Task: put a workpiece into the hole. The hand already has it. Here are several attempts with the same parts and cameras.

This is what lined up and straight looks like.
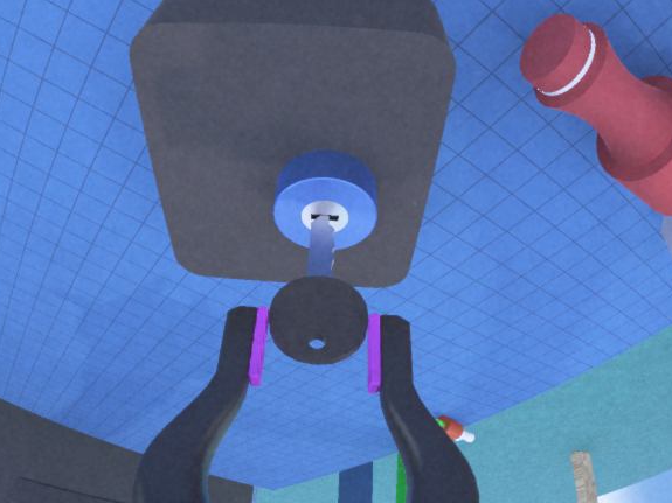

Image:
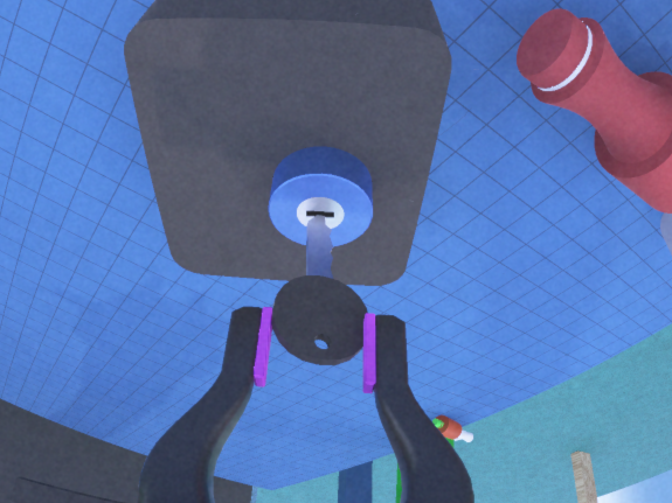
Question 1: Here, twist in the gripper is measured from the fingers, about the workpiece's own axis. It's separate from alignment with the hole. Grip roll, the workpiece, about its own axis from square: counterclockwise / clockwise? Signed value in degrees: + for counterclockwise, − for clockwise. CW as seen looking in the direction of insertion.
-13.6
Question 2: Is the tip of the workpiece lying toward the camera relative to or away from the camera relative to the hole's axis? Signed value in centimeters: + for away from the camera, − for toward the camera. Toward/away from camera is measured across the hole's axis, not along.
+0.12
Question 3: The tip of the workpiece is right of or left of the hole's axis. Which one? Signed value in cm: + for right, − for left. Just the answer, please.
+0.01
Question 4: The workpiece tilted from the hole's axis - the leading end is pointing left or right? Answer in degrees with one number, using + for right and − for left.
-3.2
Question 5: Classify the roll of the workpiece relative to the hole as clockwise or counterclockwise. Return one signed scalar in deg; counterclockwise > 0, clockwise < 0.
-13.6

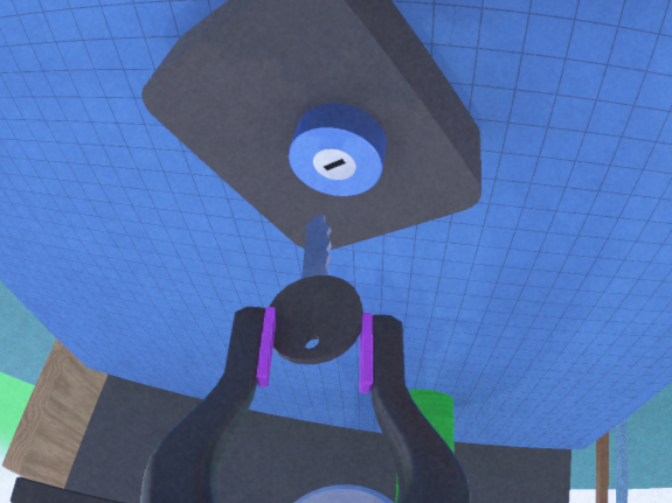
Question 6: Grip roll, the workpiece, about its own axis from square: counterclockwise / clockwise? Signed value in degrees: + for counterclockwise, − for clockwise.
+17.2
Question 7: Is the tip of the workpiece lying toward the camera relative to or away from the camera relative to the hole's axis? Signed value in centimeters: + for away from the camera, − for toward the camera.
0.00
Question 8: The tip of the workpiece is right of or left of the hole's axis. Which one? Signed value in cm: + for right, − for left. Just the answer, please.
+0.01
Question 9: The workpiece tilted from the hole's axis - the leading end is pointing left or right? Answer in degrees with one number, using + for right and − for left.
-7.8
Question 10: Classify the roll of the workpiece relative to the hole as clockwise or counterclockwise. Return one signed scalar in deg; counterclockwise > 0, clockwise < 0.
-22.4

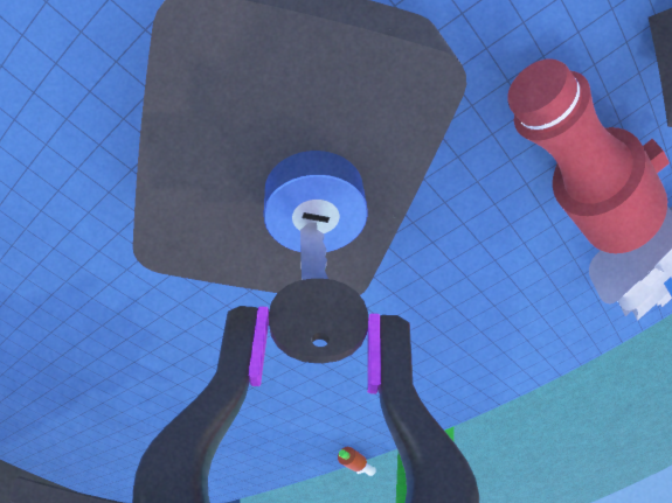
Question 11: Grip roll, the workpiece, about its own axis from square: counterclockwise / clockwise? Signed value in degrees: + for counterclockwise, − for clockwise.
+0.2
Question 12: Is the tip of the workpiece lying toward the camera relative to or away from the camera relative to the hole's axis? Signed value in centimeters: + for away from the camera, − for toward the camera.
+0.26
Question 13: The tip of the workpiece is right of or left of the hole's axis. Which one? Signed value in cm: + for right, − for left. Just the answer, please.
-0.10
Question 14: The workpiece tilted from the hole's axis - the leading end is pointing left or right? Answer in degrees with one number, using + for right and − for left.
0.0
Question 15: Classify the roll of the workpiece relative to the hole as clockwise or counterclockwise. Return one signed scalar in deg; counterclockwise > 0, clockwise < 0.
+14.0

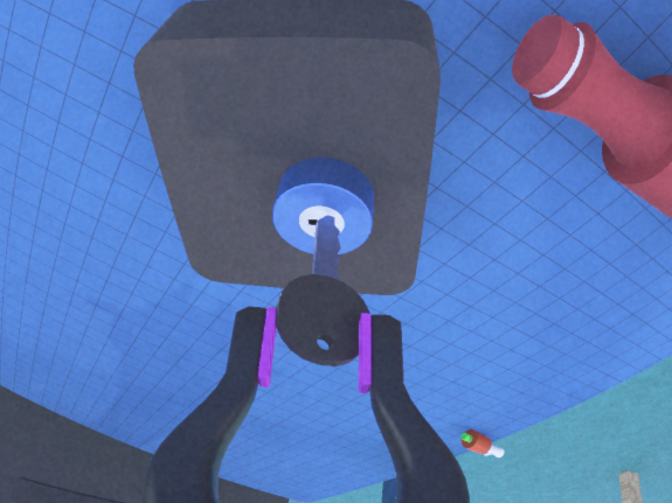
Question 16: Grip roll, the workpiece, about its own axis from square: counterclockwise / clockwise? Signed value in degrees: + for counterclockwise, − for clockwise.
-18.4
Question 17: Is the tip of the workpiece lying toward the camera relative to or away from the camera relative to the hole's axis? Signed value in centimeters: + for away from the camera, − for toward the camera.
-0.47
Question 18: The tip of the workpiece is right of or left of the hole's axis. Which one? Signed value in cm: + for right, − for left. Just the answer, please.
+0.21
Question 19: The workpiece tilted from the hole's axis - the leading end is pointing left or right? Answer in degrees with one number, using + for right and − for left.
-4.3
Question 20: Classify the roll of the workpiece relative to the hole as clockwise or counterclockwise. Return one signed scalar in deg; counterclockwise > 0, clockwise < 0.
-22.8

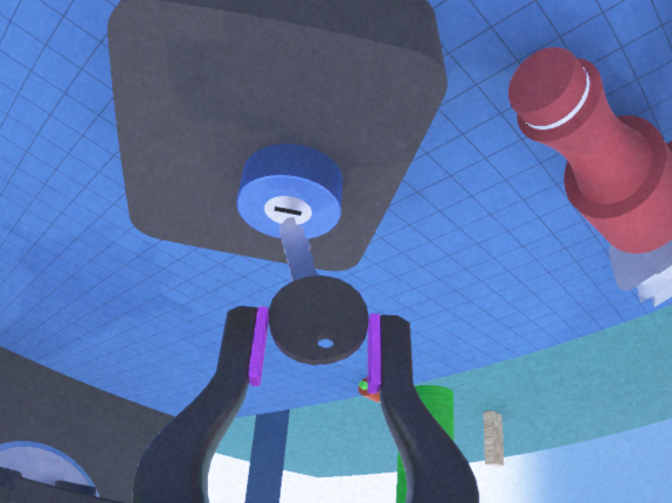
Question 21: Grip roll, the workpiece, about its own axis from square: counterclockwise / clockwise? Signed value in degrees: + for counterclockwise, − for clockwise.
+1.1
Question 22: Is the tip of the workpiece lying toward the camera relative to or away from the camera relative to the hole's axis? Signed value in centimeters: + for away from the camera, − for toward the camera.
+0.16
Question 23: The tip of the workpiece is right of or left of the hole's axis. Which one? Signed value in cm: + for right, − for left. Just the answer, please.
+0.10
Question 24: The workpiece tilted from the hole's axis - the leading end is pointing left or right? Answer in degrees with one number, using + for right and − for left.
-17.1
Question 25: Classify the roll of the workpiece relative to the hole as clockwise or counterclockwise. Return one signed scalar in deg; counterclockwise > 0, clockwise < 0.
+10.3

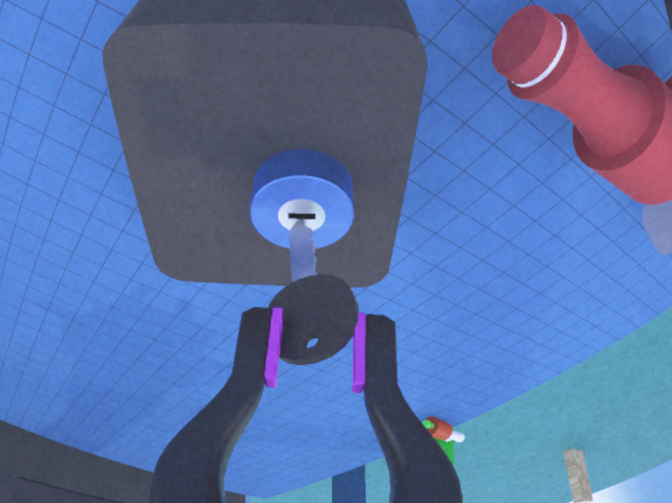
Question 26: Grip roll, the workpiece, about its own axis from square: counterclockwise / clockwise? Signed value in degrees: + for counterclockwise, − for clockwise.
+24.2
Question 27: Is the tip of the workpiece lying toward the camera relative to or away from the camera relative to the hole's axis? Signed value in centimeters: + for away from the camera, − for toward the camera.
+0.19
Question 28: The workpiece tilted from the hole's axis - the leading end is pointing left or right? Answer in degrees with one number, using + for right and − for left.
-5.0
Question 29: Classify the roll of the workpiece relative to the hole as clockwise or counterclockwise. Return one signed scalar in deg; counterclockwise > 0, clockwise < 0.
+24.0

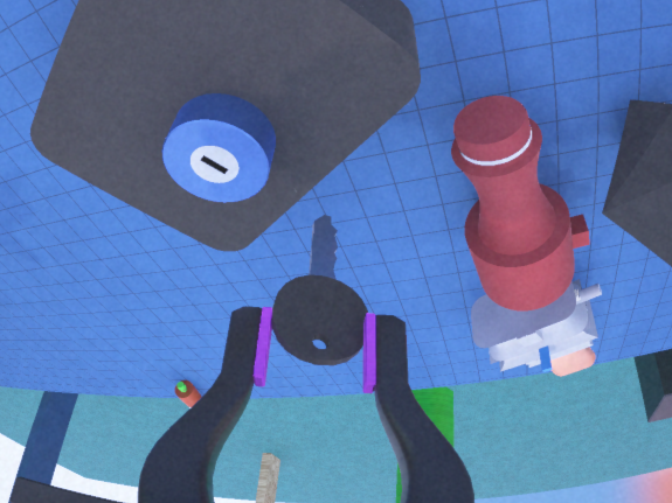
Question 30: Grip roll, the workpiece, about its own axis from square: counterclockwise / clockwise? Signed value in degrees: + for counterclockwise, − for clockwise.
-13.0
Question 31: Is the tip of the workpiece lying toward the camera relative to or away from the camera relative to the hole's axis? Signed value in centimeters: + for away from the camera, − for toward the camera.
+1.10
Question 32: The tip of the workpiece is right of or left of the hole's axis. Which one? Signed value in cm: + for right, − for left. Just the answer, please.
+3.32
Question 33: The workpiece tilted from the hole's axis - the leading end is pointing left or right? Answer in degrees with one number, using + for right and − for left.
-1.7
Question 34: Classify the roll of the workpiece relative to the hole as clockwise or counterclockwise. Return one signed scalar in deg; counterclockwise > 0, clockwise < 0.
+22.1
